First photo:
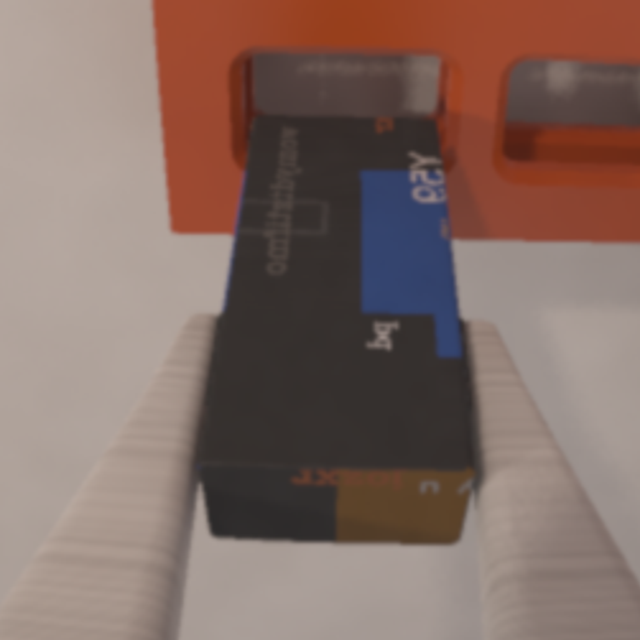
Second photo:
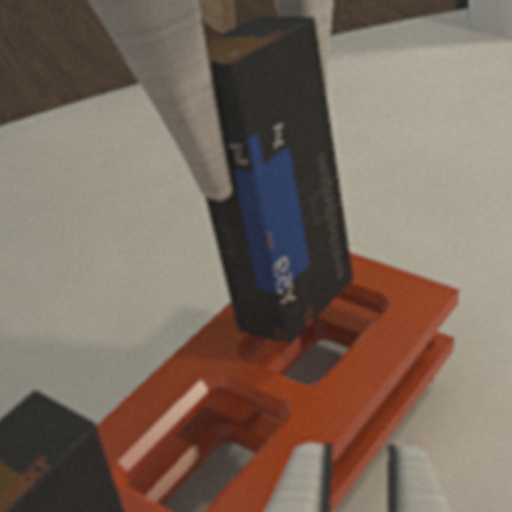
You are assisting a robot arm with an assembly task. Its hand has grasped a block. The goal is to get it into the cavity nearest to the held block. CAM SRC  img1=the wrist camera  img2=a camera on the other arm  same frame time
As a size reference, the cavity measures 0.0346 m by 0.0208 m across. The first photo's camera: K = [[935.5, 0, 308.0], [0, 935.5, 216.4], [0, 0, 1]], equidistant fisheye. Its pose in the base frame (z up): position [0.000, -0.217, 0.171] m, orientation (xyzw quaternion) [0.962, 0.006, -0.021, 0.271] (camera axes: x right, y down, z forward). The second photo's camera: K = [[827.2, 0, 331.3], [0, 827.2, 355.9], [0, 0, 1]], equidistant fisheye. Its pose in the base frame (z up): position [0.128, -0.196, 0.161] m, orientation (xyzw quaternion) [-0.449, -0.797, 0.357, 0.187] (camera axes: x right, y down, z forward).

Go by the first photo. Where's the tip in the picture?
(344, 156)

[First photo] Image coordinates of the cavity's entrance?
(345, 116)

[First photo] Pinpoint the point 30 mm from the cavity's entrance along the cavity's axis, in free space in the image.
(343, 208)

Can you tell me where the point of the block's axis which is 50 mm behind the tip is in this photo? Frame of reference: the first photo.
(339, 390)

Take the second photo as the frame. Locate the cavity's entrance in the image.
(315, 325)

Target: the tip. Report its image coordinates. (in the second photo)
(297, 303)

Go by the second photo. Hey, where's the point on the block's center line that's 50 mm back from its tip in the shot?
(260, 114)

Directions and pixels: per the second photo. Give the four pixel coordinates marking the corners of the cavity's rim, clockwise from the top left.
(239, 351), (317, 276), (386, 300), (312, 382)

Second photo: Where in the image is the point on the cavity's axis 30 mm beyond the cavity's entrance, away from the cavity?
(310, 222)

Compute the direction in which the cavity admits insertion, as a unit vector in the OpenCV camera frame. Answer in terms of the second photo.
[0.02, 0.74, 0.67]

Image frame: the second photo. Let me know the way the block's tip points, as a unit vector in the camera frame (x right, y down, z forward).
[0.13, 0.78, 0.62]

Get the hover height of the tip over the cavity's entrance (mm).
4.8 mm

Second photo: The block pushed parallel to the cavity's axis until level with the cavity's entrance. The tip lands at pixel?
(298, 318)

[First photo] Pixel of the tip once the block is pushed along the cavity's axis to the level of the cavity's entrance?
(344, 143)

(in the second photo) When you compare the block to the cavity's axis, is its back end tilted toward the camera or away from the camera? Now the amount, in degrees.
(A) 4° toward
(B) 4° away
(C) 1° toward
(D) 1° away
B

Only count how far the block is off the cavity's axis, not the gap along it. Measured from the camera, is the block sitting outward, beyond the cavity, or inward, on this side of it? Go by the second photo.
Outward

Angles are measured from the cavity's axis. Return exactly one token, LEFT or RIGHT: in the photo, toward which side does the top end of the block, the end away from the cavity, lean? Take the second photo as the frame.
LEFT

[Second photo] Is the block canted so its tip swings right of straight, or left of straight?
Right
